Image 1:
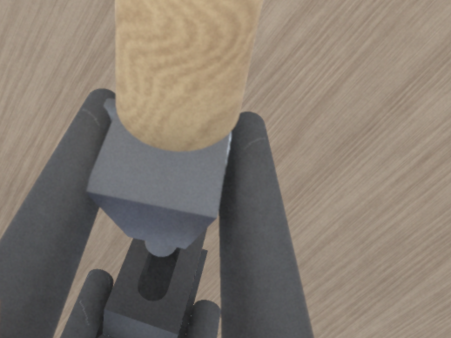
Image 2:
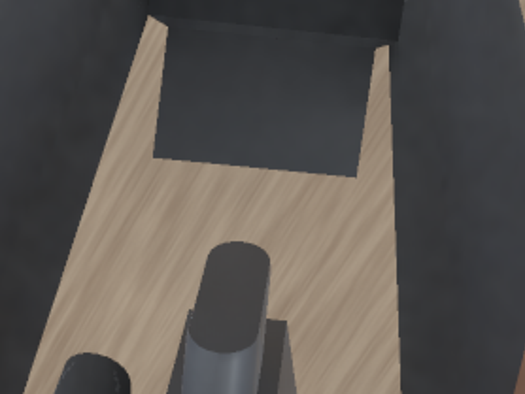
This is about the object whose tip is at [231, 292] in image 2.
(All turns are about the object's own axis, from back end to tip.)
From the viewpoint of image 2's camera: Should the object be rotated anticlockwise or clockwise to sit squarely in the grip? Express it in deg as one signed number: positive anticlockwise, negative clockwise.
-5
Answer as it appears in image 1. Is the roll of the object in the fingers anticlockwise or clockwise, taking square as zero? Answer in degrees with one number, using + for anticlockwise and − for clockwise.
-5
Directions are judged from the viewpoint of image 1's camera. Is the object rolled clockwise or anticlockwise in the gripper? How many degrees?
5° clockwise
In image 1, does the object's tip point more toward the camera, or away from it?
Away
